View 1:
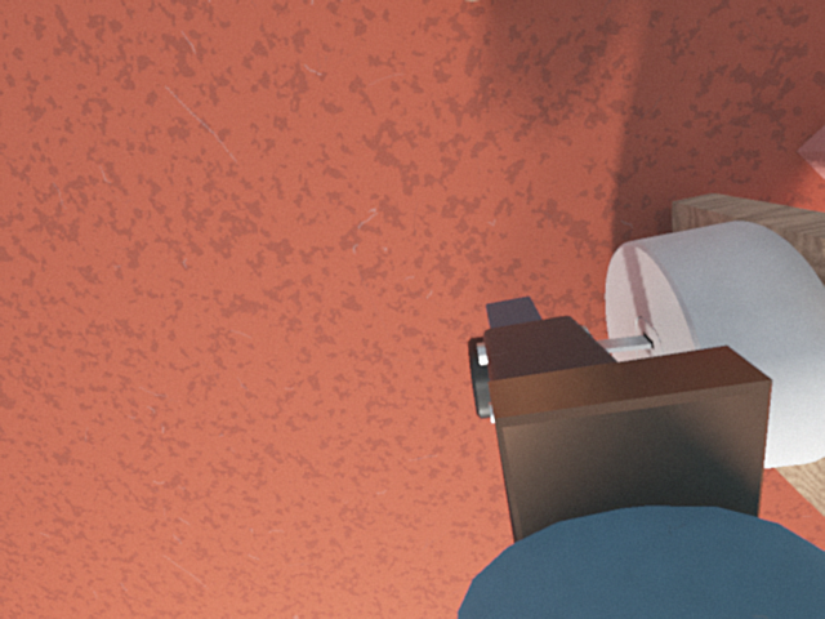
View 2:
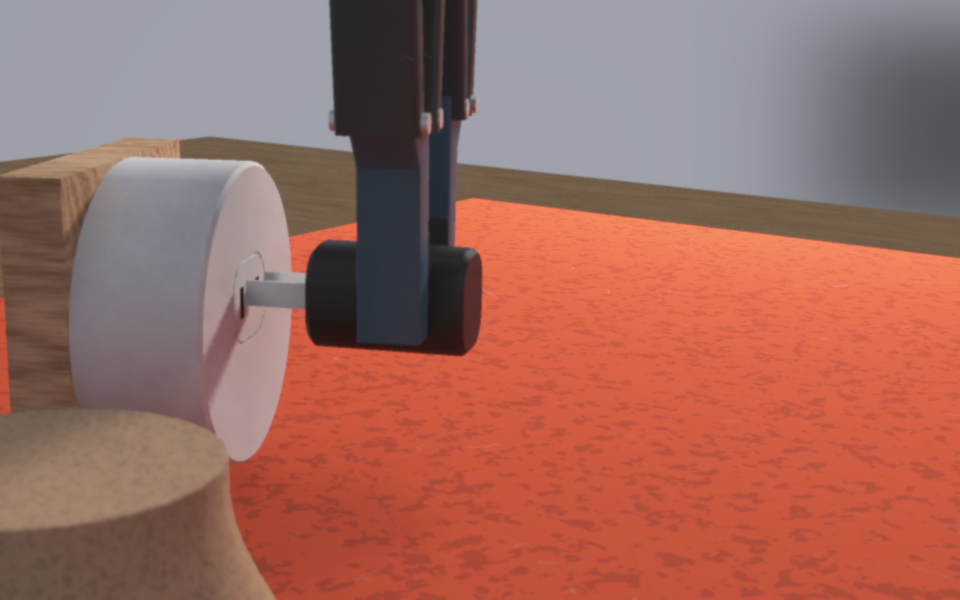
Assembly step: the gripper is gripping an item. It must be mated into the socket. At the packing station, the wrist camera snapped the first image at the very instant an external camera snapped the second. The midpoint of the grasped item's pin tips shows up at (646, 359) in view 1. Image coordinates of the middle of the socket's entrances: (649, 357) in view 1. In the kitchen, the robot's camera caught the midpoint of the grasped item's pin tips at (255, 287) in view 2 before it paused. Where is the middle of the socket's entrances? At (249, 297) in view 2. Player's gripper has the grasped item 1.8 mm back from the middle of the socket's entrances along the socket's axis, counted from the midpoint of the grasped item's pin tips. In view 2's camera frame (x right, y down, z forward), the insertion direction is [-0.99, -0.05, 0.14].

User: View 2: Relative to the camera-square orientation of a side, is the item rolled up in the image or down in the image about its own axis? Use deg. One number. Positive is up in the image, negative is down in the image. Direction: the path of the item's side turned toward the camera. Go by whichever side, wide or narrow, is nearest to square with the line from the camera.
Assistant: -12

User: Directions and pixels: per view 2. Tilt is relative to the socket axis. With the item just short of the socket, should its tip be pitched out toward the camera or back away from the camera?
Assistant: Out toward the camera

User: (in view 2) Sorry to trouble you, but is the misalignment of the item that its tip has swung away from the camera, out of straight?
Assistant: Yes

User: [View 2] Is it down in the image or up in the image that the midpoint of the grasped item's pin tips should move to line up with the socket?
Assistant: Down

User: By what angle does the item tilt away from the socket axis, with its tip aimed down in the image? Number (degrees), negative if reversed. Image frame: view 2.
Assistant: -1

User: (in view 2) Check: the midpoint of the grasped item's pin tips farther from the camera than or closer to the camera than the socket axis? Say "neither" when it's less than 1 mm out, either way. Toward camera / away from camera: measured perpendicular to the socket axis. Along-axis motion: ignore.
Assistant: Closer

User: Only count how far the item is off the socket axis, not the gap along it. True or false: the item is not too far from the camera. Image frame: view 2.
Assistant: True
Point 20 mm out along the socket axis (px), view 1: (585, 367)
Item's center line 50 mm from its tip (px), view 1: (489, 375)
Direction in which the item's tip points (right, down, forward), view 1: [0.98, -0.13, -0.15]
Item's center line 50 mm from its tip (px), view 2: (449, 300)
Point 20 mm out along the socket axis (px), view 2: (327, 301)
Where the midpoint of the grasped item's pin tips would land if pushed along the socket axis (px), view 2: (247, 287)
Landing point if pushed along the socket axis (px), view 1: (652, 358)

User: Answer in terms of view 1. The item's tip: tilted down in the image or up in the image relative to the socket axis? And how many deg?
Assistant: Down, 3°

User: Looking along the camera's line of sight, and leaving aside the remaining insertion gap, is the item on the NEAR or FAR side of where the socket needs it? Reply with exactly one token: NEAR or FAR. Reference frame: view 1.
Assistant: NEAR

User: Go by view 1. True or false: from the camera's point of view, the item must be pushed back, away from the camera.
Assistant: True
